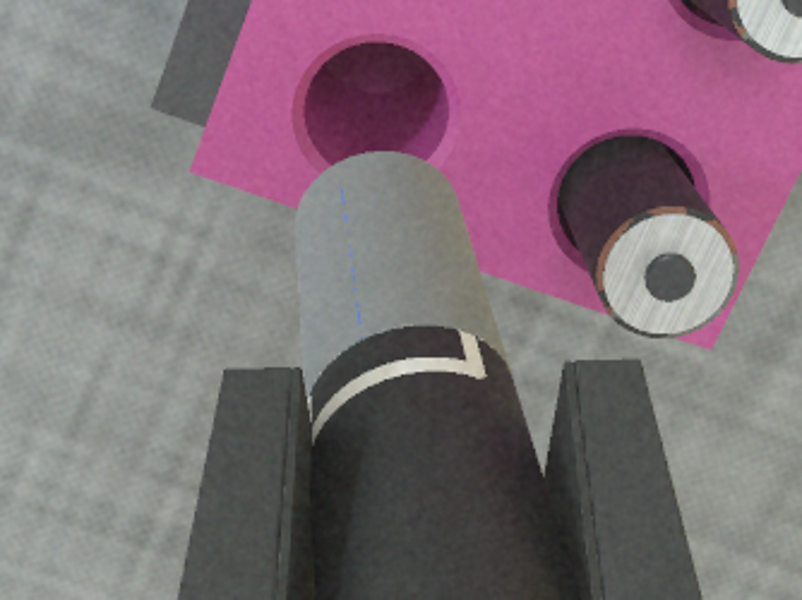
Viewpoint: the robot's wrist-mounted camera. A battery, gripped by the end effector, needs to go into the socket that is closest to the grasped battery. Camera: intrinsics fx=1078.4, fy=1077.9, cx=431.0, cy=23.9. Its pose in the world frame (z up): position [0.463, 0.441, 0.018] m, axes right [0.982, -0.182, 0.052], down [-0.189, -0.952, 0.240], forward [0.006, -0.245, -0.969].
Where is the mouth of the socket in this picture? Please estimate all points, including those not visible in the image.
[376, 115]

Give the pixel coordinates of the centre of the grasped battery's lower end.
[377, 221]

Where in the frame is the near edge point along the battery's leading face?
[378, 149]

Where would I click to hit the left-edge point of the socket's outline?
[303, 116]

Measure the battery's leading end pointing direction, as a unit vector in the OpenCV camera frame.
[-0.15, -0.40, 0.90]

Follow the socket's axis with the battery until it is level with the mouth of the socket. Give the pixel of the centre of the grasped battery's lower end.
[376, 121]

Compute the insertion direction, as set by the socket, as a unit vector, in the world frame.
[0.00, 0.00, -1.00]

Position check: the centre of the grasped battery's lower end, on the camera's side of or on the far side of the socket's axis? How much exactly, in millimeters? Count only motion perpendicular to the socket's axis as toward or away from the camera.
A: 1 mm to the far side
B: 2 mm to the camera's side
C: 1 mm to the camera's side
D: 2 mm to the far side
A

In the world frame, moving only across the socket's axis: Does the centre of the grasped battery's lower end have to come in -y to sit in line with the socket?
no

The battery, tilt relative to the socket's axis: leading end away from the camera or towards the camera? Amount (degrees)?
towards, 10.1 degrees

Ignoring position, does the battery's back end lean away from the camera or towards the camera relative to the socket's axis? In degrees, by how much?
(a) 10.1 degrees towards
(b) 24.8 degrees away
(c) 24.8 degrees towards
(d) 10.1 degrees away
d

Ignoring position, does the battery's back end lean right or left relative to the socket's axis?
right
